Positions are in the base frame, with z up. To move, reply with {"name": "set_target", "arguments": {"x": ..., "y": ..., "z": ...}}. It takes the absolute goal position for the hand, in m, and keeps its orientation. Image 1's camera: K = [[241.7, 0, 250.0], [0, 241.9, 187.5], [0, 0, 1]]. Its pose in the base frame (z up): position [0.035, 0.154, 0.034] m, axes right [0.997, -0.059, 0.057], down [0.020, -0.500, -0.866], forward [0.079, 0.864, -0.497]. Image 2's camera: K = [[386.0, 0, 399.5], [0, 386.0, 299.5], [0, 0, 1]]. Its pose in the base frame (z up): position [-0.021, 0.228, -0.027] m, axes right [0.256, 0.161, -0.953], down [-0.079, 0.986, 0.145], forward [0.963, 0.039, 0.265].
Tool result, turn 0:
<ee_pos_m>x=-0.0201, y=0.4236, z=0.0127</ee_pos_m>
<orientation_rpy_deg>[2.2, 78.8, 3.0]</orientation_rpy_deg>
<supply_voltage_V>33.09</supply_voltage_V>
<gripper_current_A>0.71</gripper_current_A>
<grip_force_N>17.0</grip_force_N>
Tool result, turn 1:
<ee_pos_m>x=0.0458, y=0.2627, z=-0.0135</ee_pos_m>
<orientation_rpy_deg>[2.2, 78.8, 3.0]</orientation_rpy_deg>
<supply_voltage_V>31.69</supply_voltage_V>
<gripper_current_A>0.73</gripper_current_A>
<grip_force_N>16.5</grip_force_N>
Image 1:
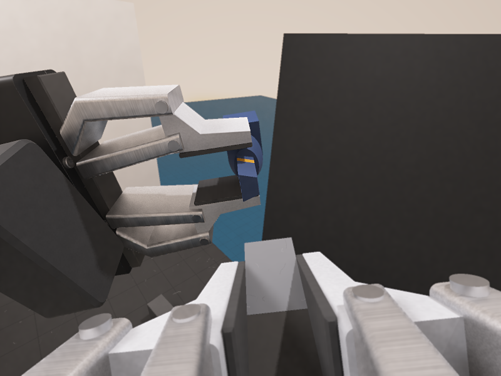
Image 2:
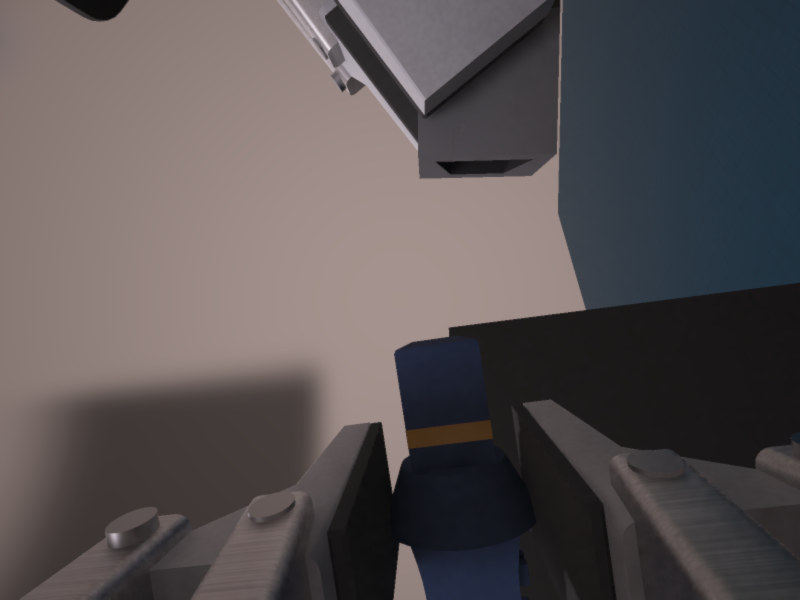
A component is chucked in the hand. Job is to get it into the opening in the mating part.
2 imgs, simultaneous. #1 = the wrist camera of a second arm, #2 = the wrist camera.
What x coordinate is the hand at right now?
0.0458 m
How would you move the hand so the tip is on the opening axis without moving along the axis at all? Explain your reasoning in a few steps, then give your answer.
Now at x=0.0458, y=0.2627, z=-0.0135
Move by x=0.0059, y=0.0011, z=-0.0068
x: 0.0458 + 0.0059 = 0.0517
y: 0.2627 + 0.0011 = 0.2638
z: -0.0135 - 0.0068 = -0.0203
=> {"name": "set_target", "arguments": {"x": 0.0517, "y": 0.2638, "z": -0.0203}}
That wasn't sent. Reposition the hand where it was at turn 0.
{"name": "set_target", "arguments": {"x": -0.0201, "y": 0.4236, "z": 0.0127}}
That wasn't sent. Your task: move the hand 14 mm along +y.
{"name": "set_target", "arguments": {"x": 0.0458, "y": 0.2767, "z": -0.0135}}
